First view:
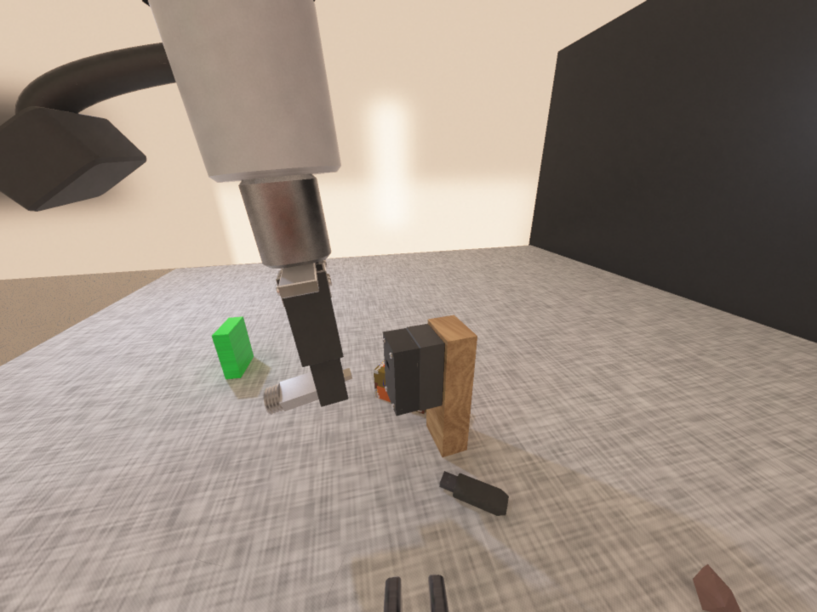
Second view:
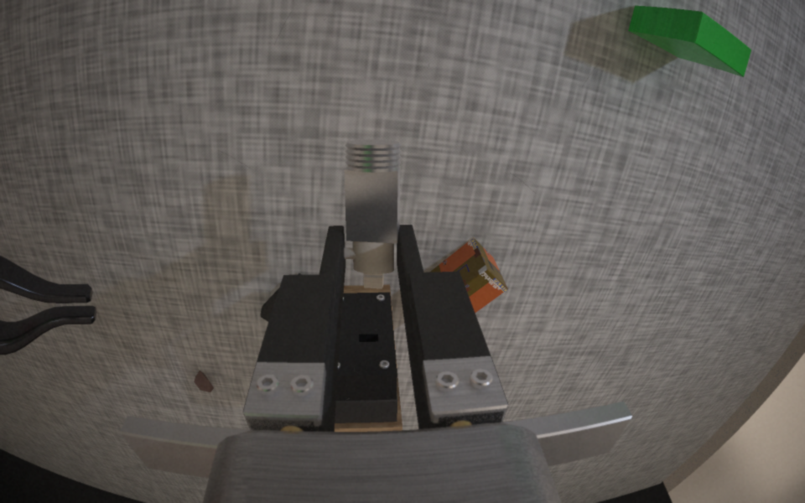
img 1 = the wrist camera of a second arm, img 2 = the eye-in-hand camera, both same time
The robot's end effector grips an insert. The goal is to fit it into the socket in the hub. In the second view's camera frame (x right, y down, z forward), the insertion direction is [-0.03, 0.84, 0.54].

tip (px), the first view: (351, 373)
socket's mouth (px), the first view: (387, 364)
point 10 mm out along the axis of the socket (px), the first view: (375, 366)
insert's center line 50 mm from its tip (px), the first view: (285, 395)
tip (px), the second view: (373, 286)
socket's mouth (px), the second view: (368, 338)
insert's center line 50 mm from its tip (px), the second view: (373, 174)
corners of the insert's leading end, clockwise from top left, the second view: (365, 283), (383, 284), (381, 288), (364, 287)
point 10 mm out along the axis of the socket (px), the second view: (368, 323)
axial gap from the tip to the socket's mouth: 28.9 mm
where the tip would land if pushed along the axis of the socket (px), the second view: (374, 332)
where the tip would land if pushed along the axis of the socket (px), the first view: (386, 365)
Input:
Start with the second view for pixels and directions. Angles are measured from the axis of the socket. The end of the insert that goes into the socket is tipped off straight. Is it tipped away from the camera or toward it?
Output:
toward
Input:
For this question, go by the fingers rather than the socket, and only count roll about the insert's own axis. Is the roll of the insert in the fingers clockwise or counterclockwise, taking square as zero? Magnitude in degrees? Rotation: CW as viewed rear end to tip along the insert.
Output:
clockwise, 9.7°
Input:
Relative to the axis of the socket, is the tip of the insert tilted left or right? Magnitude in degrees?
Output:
left, 0.3°
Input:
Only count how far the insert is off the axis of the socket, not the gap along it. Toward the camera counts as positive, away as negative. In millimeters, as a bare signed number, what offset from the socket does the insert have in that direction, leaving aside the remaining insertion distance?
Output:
-3.5
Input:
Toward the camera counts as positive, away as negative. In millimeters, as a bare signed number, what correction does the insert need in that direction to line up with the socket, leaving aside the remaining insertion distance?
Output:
3.5
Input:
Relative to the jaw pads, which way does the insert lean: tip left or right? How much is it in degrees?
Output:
left, 0.3°
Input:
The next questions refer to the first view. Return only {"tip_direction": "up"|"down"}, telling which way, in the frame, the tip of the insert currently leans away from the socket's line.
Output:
{"tip_direction": "up"}
